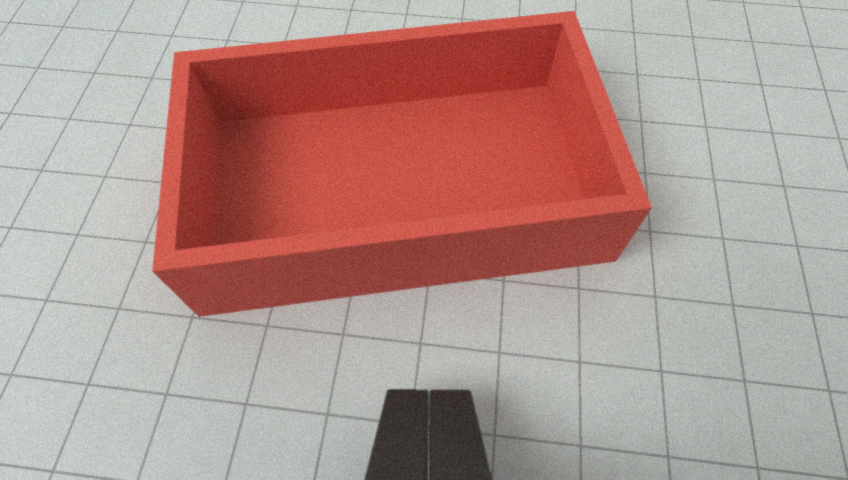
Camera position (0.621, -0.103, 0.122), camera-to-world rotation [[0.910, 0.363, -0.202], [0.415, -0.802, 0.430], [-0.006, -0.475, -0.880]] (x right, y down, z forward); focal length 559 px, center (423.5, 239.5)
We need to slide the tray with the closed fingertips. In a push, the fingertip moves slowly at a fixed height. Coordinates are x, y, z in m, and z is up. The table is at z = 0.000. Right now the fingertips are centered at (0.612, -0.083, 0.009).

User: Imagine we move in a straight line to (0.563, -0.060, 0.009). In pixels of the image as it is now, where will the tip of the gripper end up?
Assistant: (277, 236)

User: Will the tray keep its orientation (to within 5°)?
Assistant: No.
